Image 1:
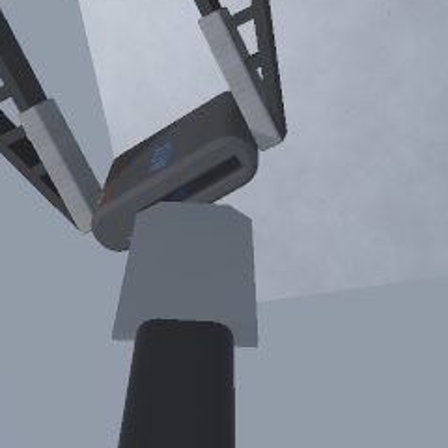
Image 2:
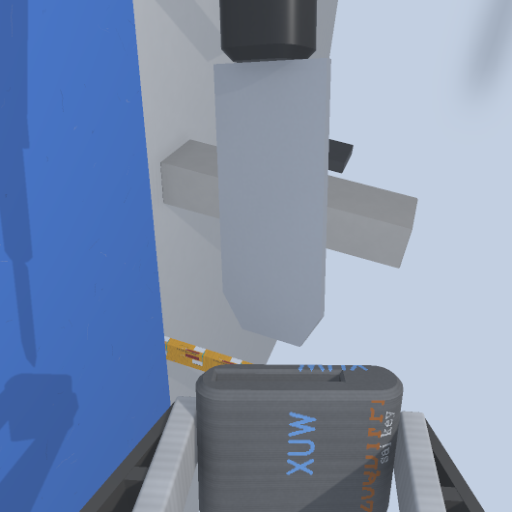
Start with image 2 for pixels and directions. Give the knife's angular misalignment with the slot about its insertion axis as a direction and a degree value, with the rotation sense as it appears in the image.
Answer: clockwise 36.0 deg
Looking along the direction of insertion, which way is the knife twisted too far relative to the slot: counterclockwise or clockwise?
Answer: clockwise
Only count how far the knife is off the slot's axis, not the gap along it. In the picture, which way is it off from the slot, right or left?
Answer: left
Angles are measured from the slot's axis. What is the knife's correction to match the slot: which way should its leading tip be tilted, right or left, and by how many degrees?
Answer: Left, 1.9 degrees
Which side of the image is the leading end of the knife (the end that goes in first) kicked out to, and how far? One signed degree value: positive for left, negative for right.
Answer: -1.9°
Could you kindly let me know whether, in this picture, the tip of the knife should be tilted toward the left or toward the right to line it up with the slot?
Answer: The tip should be tilted toward the left.
